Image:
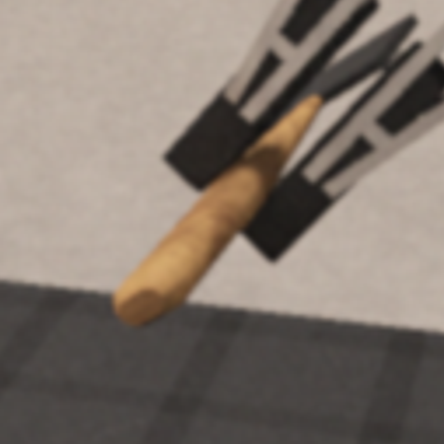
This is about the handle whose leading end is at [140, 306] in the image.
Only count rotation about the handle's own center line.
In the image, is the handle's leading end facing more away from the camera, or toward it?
toward

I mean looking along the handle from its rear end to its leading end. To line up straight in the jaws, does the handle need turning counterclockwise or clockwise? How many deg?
clockwise, 14.6°

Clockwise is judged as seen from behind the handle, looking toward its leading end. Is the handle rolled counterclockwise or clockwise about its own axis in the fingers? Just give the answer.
counterclockwise
